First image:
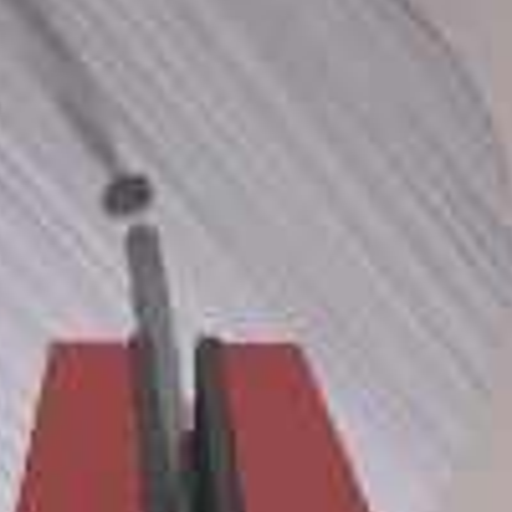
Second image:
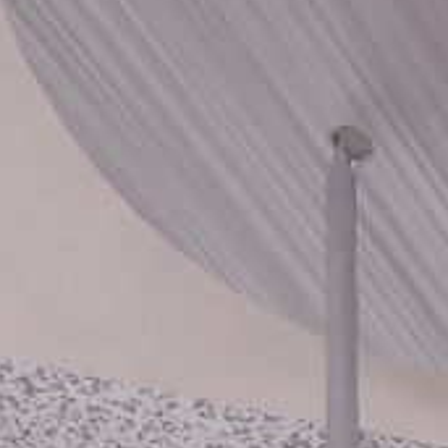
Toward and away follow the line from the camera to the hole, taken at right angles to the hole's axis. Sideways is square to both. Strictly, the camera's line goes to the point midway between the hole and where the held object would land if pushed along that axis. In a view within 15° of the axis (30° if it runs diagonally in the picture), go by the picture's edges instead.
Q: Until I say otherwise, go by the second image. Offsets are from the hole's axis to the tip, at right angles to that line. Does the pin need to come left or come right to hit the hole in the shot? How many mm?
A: Right, 1 mm
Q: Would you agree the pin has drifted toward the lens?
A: Yes
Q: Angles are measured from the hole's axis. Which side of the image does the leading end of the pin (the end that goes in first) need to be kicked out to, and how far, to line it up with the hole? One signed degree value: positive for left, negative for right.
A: -20°
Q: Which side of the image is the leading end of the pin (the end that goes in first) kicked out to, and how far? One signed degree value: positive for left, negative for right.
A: 20°
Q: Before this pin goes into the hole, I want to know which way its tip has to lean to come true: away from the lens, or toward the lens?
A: Away from the lens
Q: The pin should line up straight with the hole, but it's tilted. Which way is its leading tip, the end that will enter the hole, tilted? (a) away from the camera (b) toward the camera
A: b
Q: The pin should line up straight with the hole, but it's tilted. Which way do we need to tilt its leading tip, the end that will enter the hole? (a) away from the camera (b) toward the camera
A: a
